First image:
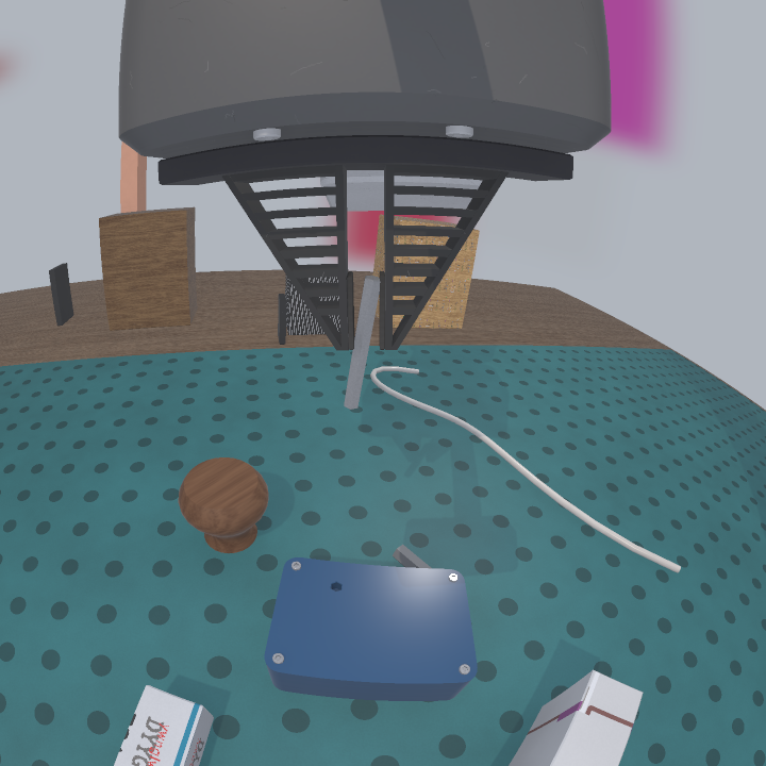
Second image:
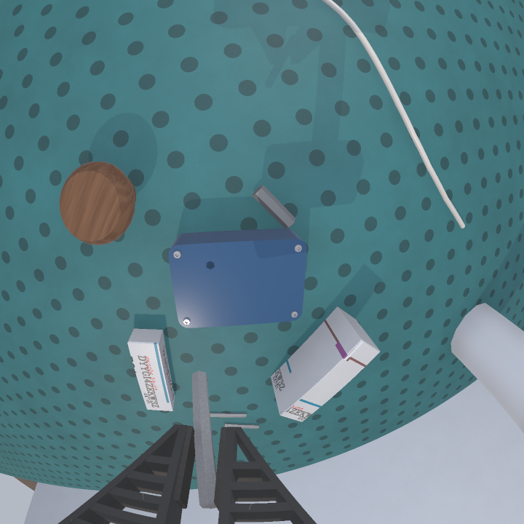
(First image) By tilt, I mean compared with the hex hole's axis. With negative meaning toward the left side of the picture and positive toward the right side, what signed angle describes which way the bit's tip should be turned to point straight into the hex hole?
+4°
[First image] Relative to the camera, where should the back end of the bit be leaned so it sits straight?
Away from the camera
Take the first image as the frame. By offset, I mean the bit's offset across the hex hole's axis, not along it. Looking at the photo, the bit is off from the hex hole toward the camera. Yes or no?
No
